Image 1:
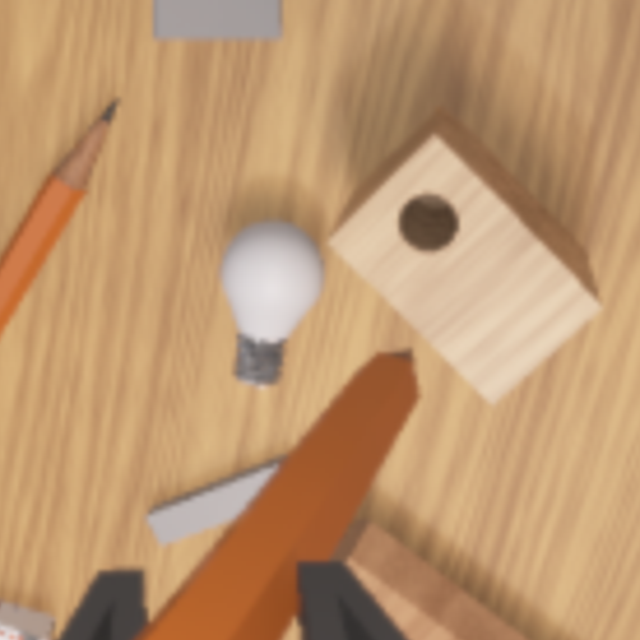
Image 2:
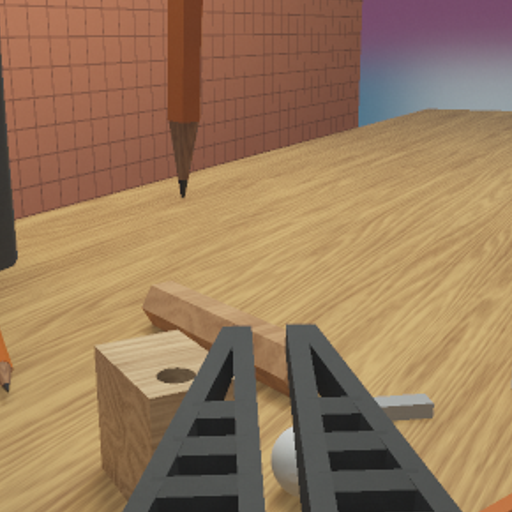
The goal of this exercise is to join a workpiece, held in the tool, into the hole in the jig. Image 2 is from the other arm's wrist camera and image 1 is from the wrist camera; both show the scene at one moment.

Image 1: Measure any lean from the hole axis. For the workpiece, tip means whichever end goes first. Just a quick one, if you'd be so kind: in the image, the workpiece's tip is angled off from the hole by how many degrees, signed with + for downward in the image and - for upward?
+6.0°
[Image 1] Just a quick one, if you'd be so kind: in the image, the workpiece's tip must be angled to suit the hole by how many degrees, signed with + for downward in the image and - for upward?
-6.0°
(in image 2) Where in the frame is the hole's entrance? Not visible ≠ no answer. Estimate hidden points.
(175, 375)
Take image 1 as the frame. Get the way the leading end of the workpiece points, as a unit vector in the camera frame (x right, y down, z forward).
[0.34, -0.31, 0.89]
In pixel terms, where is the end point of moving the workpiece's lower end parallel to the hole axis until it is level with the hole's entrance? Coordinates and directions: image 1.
(425, 266)
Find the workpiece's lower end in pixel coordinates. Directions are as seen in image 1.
(410, 351)
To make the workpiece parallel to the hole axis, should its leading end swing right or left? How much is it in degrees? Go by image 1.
5.3° left
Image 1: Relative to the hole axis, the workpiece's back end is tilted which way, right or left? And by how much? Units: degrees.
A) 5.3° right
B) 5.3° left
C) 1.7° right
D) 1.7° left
B
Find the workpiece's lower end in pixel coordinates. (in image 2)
(182, 198)
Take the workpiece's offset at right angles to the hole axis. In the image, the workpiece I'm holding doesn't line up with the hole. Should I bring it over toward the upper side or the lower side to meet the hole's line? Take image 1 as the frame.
upper
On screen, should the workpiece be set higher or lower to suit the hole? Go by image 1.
higher
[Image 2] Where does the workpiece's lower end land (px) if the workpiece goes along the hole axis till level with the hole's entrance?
(187, 364)
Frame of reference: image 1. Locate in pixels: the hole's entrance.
(428, 223)
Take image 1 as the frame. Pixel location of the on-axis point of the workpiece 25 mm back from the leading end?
(385, 387)
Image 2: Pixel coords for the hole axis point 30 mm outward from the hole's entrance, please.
(172, 280)
